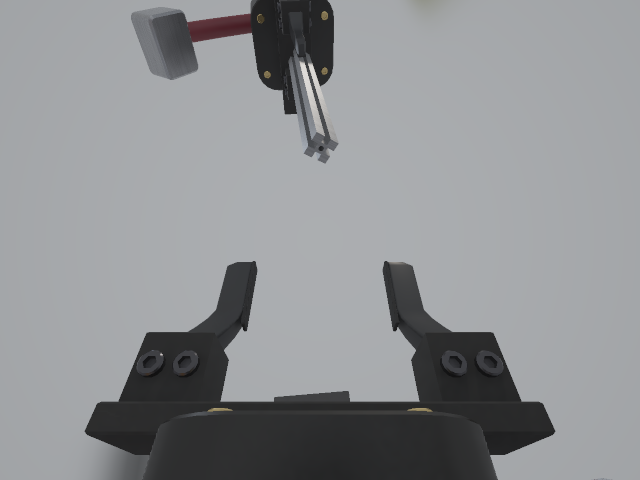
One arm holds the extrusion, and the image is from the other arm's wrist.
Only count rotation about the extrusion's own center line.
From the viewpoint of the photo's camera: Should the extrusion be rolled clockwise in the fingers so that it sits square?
no
